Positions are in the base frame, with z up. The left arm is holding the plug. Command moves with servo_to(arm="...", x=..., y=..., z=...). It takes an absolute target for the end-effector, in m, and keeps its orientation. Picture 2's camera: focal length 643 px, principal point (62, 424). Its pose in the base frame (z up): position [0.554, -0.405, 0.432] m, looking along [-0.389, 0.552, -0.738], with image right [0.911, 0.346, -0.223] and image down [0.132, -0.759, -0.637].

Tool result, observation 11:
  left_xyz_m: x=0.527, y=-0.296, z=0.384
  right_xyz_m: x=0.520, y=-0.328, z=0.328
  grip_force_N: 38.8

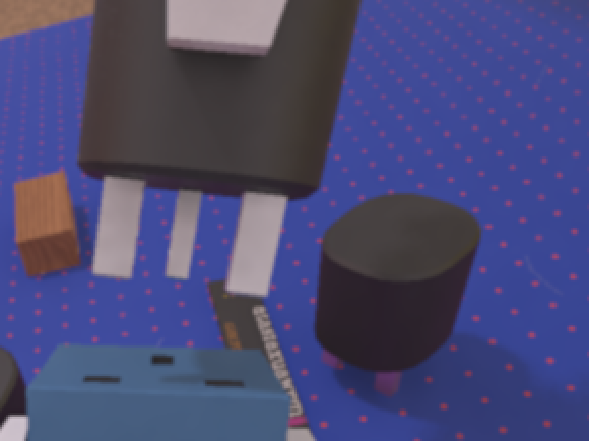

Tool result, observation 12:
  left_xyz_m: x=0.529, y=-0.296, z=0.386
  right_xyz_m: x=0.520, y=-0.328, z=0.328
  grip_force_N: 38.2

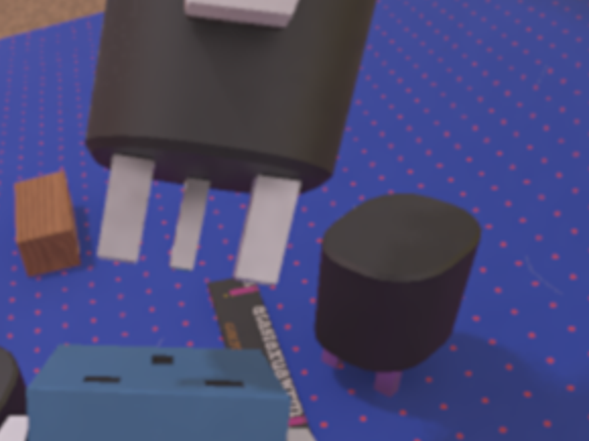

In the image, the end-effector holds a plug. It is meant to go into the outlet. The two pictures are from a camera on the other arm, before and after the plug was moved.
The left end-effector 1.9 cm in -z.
servo_to(arm="left", x=0.529, y=-0.296, z=0.367)
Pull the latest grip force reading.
38.2 N
